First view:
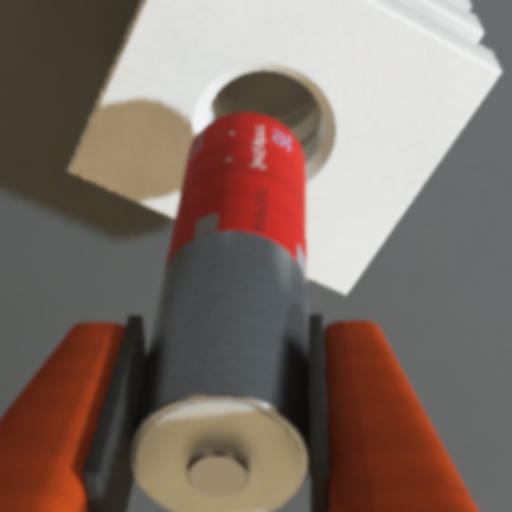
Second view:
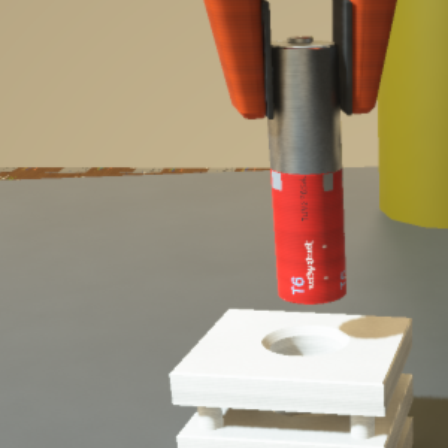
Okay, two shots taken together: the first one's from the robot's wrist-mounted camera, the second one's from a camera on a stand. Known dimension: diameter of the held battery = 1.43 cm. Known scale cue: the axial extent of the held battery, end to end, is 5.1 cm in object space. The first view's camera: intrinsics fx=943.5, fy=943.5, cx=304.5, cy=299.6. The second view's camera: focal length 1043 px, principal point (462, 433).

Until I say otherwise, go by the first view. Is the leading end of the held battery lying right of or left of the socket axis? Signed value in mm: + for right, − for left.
-2.0

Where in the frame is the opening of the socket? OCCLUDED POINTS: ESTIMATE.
(264, 131)

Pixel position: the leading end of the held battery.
(246, 165)

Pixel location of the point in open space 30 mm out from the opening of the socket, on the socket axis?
(256, 257)

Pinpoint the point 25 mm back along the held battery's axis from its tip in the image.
(235, 282)

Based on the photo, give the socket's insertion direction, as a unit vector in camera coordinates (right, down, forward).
[-0.01, -0.58, 0.81]

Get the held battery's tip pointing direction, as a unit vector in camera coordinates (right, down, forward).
[-0.01, -0.58, 0.81]

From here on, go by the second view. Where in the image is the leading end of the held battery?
(312, 294)

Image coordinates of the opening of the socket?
(305, 340)

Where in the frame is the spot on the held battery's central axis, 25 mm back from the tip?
(306, 175)

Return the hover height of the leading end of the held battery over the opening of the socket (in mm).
10.2

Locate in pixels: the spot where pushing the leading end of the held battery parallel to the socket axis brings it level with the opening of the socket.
(314, 339)

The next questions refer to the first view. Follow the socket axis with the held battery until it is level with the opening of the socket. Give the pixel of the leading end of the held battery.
(249, 128)

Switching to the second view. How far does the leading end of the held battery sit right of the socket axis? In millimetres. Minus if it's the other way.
2.0
